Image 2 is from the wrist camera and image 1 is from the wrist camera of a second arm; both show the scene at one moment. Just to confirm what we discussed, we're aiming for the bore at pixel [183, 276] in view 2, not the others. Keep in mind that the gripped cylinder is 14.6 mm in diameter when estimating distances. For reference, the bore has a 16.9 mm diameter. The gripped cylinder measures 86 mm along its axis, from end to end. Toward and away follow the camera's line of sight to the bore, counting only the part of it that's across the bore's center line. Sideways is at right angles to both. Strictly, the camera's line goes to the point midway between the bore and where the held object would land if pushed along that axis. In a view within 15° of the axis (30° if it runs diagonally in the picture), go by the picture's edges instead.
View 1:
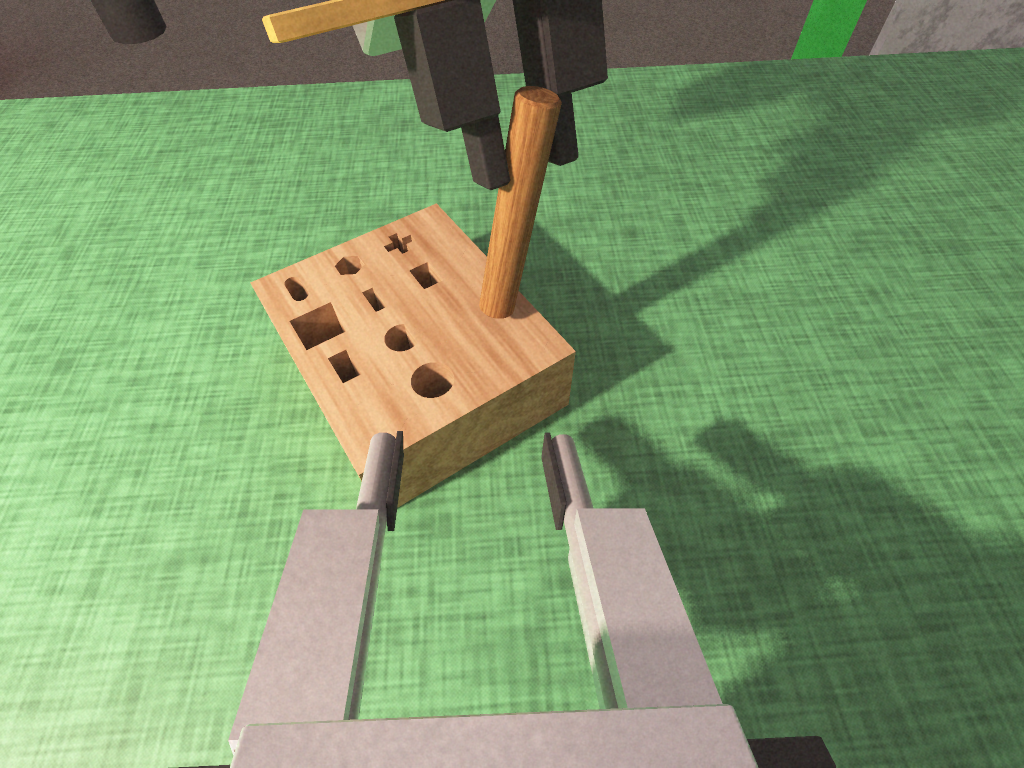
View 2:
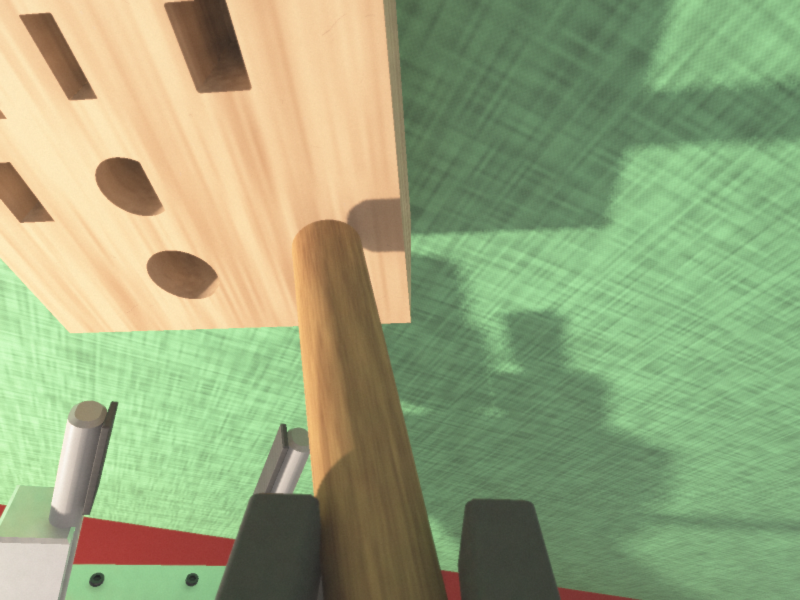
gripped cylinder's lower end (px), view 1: (496, 308)
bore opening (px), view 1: (432, 379)
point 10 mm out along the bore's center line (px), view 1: (429, 364)
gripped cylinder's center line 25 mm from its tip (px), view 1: (506, 259)
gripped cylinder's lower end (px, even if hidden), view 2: (326, 244)
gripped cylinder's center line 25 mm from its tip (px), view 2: (341, 333)
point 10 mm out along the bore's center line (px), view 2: (169, 306)
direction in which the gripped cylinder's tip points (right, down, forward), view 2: [-0.21, -0.71, 0.67]
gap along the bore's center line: 5 mm
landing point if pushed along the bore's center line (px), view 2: (329, 228)
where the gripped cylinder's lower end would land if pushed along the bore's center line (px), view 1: (496, 316)
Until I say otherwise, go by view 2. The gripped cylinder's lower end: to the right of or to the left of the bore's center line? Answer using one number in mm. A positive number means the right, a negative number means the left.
27
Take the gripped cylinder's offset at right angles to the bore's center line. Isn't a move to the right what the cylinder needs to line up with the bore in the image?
No
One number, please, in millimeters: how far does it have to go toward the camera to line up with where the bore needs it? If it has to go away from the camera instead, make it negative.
-30 mm
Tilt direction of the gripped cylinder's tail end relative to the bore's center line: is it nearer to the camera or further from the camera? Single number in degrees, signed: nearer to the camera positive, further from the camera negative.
7
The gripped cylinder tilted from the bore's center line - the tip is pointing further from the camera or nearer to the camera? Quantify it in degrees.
7 degrees further
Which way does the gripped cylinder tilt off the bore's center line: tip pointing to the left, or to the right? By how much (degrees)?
11 degrees left
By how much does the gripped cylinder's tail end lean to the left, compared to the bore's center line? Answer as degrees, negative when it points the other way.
-11
